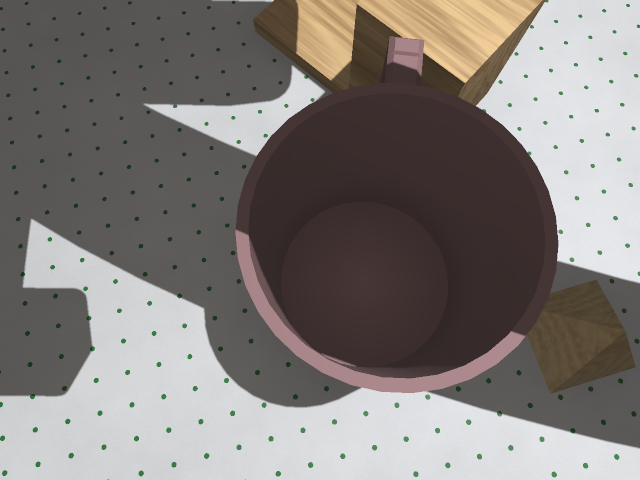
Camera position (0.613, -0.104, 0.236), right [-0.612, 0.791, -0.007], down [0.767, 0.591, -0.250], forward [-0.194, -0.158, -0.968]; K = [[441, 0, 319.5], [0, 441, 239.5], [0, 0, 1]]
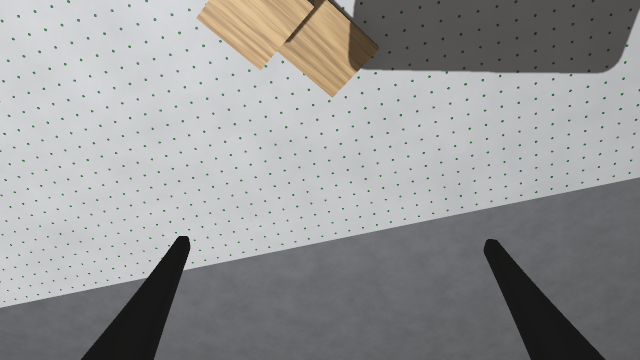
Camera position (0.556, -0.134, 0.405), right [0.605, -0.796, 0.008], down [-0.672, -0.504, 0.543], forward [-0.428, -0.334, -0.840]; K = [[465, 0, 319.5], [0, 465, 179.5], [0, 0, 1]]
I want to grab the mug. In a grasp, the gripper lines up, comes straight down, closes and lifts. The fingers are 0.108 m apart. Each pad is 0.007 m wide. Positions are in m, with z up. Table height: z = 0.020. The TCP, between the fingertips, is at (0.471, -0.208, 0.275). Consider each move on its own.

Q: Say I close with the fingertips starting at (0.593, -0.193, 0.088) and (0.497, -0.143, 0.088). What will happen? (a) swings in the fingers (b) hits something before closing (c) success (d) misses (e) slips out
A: b

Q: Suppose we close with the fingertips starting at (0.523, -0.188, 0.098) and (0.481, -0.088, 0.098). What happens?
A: The fingers miss it, and close on air.
